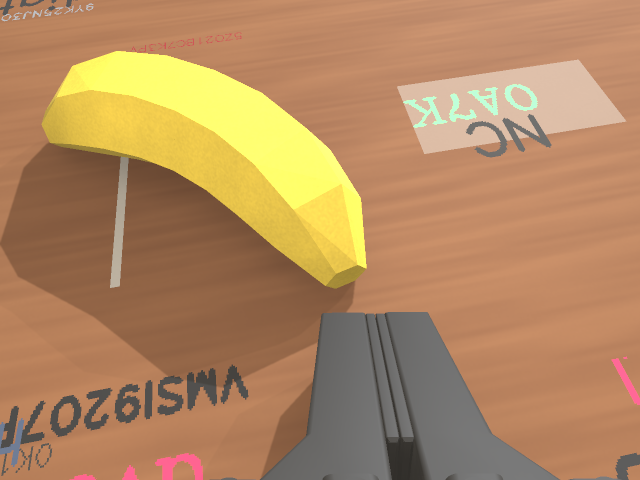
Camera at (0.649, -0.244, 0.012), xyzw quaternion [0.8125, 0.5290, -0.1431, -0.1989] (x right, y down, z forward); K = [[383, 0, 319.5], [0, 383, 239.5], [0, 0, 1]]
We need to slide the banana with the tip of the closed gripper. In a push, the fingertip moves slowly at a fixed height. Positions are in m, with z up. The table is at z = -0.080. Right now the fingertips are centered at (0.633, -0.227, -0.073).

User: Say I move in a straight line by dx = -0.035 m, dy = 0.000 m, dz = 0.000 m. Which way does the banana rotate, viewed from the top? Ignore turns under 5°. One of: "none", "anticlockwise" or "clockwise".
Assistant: anticlockwise
